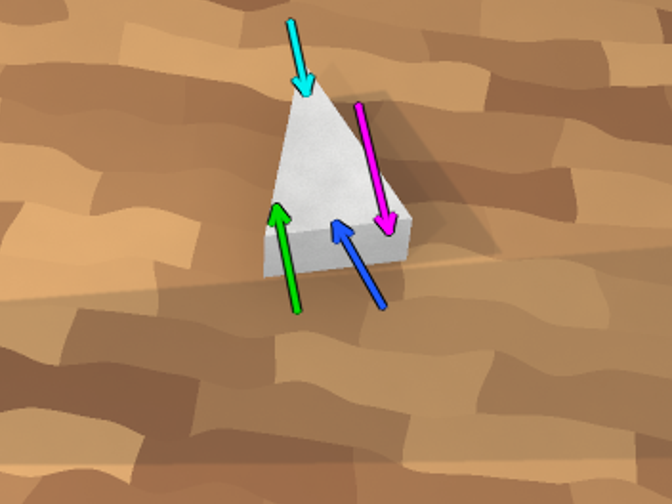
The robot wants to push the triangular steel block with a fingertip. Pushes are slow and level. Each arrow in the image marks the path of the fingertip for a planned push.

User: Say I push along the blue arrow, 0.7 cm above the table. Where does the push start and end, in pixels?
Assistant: From [383, 306] to [335, 223]

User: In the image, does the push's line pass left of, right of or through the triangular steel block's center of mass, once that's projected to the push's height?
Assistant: Through it

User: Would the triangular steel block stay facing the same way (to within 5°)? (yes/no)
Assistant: yes
